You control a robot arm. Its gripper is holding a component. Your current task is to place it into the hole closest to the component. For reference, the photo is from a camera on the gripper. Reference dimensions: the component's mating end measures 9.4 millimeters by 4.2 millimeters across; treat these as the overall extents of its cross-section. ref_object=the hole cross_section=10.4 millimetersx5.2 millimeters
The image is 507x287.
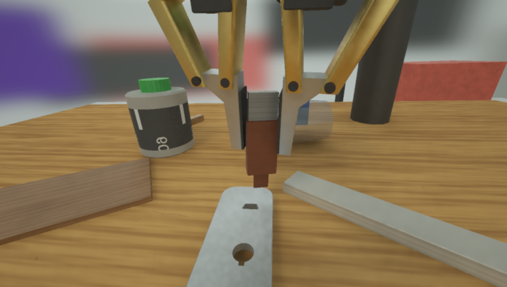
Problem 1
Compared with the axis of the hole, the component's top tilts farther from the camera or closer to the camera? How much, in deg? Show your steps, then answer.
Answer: If it were straight, the component would be seen about 55° from end-on
It's seen about 54° from end-on
Its top leans 55 - 54 = 1° closer to the camera, so its leading end points farther from the camera
Final answer: Closer, 1°
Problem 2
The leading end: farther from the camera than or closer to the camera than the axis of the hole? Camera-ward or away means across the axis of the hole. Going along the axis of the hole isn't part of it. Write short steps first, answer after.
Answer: Leading end at (260, 185), hole at (250, 206)
Gap along the axis ≈ 11.6 mm
Pushed straight in, it lands at (260, 200)
Its miss has a component of 5.6 px farther from the camera
Scale that way ≈ 1.03 px/mm
Offset = 5.6 / 1.03 = 5.4 mm
Final answer: Farther
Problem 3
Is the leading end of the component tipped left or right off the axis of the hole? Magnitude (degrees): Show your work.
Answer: Leading end at (260, 185)
50 mm back along its center line: (262, 108)
If it were straight, that would be at (258, 107)
The difference has a component of 4.1 px right
At about 1.87 px/mm, that's 4.1 / 1.87 = 2.2 mm
Its top leans asin(2.2 / 50) = 3° that way, so its leading end points left
Final answer: Left, 3°
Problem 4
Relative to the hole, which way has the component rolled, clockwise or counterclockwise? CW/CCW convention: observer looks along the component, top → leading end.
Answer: Counterclockwise
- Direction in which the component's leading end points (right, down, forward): [-0.01, 0.91, 0.42]
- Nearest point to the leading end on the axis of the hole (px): (249, 191)
